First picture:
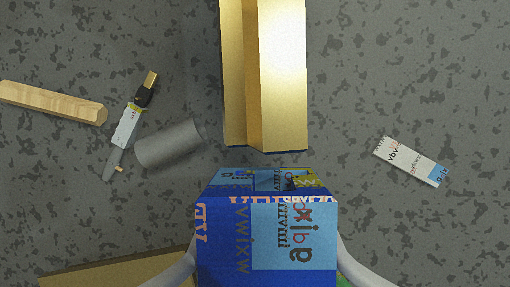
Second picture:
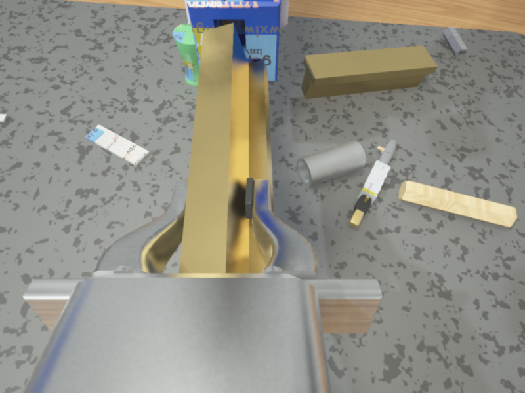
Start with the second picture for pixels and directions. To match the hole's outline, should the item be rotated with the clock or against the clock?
with
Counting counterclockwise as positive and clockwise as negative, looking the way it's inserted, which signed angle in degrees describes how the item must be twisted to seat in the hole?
-15°
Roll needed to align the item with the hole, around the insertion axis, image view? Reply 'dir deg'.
cw 15
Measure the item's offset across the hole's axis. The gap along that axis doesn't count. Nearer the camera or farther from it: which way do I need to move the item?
Farther from it.
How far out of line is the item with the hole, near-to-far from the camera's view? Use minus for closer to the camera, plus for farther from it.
-6 mm
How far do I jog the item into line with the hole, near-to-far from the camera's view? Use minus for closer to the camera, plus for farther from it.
+6 mm
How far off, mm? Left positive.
1 mm
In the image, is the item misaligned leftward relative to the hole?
Yes
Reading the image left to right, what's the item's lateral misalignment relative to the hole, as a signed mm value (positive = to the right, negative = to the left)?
-1 mm
